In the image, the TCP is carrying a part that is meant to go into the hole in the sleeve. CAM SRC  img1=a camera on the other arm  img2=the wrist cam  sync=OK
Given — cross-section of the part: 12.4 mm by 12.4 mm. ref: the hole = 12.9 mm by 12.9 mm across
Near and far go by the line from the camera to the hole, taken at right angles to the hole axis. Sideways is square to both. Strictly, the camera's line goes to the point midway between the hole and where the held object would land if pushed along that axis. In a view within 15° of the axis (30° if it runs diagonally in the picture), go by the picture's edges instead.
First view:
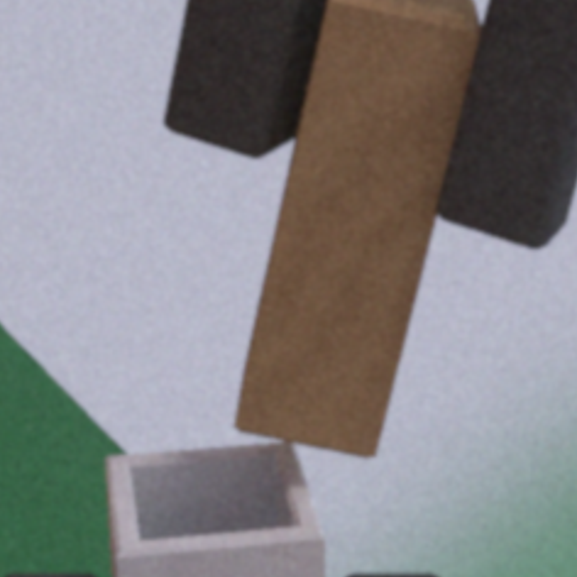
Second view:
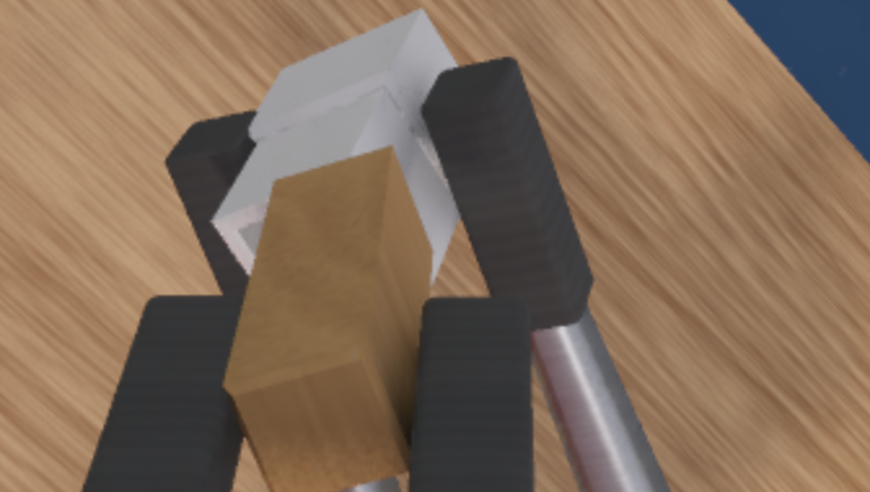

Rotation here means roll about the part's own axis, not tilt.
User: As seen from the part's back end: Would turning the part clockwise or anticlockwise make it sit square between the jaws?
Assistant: clockwise
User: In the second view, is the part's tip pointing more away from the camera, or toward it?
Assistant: away
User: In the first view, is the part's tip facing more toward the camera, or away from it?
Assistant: away
